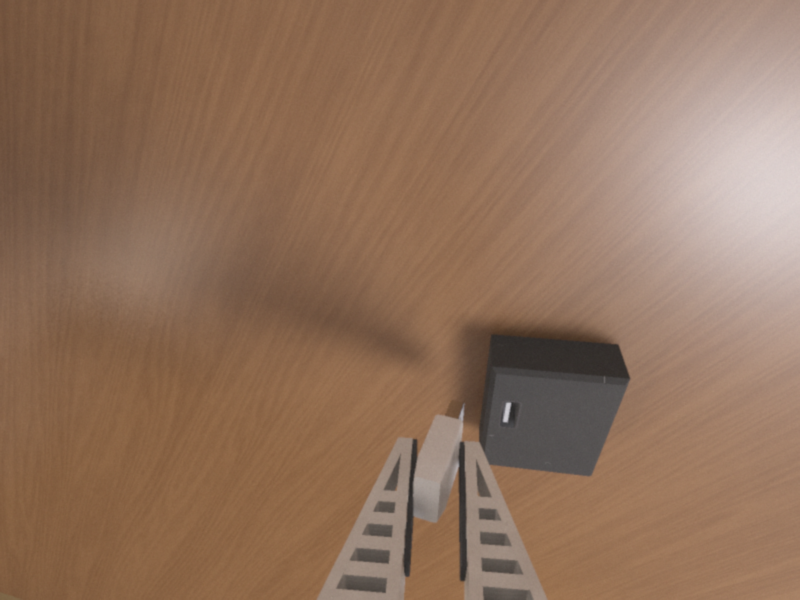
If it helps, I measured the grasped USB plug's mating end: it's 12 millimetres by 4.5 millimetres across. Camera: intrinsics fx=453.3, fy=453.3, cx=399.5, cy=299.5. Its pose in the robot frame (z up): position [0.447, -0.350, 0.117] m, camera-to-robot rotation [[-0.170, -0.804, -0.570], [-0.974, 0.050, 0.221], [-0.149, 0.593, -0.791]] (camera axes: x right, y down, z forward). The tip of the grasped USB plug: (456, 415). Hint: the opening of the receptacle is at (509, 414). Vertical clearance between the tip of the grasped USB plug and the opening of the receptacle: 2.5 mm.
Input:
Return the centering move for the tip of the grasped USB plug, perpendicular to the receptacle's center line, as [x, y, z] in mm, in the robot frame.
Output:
[-2.7, -17.1, 0.0]

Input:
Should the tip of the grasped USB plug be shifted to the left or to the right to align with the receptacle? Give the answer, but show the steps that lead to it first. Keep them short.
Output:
Leading end at (456, 415), receptacle at (509, 414)
Gap along the axis ≈ 2.5 mm
Pushed straight in, it lands at (456, 409)
Its miss has a component of 53.1 px to the left
Scale that way ≈ 3.08 px/mm
Offset = 53.1 / 3.08 = 17.2 mm
Answer: Right

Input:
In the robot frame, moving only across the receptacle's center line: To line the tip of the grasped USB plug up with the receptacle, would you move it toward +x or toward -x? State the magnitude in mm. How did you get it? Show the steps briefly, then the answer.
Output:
Move to the right ≈ 17.2 mm, along [-0.07, -1.00, 0.00]
Move away from the viewer ≈ 1.6 mm, along [-1.00, 0.07, 0.00]
x: 17.2 × -0.07 + 1.6 × -1.0 = -2.8 mm
Answer: 2.8 mm -x

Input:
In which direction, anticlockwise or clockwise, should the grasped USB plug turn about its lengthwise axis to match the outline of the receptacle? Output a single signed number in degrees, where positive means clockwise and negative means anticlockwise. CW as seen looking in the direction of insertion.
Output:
1

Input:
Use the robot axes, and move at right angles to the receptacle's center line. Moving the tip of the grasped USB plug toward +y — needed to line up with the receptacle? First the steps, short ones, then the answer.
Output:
Move to the right ≈ 17.2 mm, along [-0.07, -1.00, 0.00]
Move away from the viewer ≈ 1.6 mm, along [-1.00, 0.07, 0.00]
y: 17.2 × -1.0 + 1.6 × 0.07 = -17.1 mm
Answer: No

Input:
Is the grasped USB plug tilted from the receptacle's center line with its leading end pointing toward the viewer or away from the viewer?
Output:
Away

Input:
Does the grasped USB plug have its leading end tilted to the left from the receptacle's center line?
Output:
No

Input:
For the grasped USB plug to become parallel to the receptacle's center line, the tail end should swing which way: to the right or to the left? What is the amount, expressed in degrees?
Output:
10° right

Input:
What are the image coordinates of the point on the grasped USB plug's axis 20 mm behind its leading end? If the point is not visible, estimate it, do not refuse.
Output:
(441, 458)

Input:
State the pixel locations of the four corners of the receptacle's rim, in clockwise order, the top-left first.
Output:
(503, 401), (520, 402), (515, 428), (499, 426)

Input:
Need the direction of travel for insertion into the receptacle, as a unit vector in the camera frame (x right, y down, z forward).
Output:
[0.15, -0.59, 0.79]

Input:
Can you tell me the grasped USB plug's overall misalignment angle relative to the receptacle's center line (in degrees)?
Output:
16

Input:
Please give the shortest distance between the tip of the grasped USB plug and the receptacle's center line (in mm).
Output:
17.3
